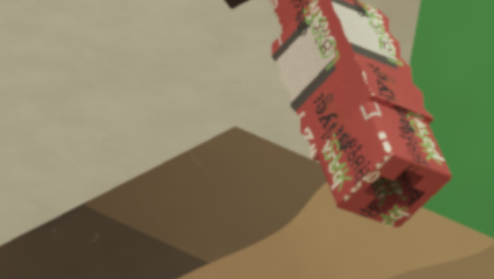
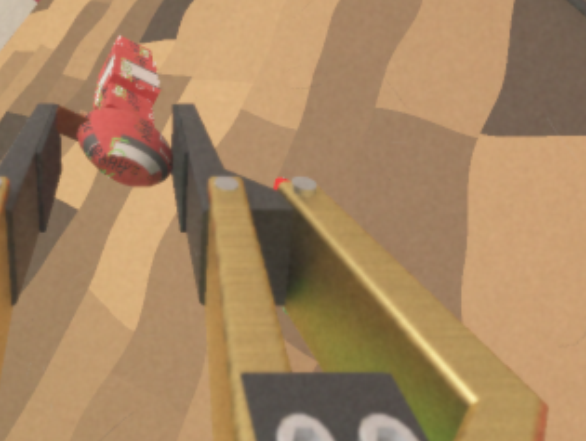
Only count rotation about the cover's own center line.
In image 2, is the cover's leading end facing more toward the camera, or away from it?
away
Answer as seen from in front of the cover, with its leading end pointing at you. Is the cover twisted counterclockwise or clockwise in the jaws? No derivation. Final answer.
counterclockwise
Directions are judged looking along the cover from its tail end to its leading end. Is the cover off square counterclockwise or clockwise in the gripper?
clockwise
